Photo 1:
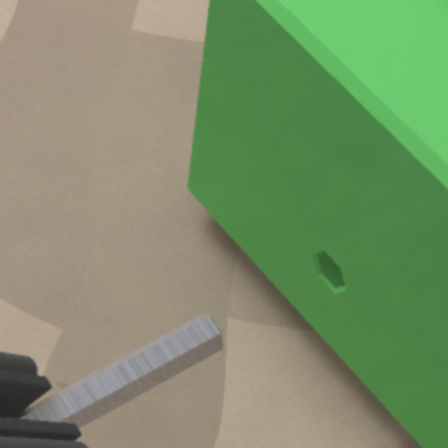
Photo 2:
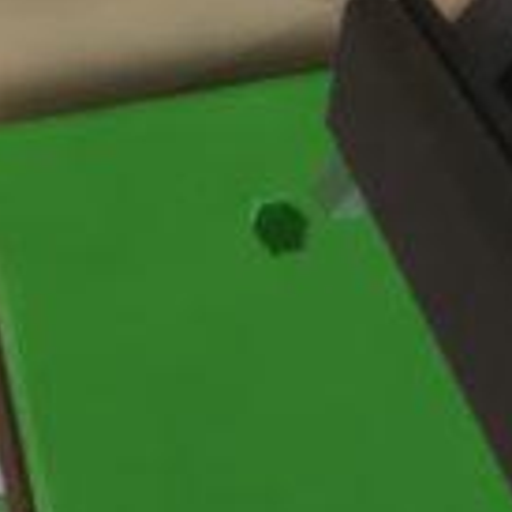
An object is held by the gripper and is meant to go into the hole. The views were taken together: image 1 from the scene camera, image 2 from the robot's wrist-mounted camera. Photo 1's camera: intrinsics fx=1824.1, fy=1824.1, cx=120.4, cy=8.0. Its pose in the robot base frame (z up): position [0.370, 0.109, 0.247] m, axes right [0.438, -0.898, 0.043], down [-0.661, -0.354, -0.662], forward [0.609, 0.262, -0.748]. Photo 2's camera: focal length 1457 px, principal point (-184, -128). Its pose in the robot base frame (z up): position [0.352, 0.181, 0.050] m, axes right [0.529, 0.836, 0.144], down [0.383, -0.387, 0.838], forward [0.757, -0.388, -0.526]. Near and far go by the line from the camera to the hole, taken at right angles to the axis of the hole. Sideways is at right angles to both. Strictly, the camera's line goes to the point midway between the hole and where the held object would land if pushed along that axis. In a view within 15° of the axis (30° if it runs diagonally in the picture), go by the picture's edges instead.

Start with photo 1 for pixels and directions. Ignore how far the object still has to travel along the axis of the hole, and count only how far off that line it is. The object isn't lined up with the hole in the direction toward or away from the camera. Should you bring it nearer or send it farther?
Farther
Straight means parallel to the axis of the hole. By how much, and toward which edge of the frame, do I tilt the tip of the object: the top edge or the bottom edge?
3° toward the top edge
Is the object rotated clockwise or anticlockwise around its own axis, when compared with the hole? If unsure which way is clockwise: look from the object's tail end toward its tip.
clockwise
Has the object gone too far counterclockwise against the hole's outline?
No
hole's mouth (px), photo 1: (328, 271)
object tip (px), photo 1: (213, 331)
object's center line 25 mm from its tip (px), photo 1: (76, 405)
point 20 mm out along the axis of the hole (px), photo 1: (232, 332)
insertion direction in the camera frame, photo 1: [0.81, -0.42, 0.42]
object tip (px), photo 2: (337, 193)
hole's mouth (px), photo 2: (281, 225)
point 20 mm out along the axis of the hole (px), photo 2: (315, 169)
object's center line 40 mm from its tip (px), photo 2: (470, 45)
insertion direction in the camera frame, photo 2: [0.08, 0.52, 0.85]
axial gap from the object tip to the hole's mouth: 24 mm
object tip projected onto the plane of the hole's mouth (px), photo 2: (293, 260)
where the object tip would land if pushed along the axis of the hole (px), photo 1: (331, 256)
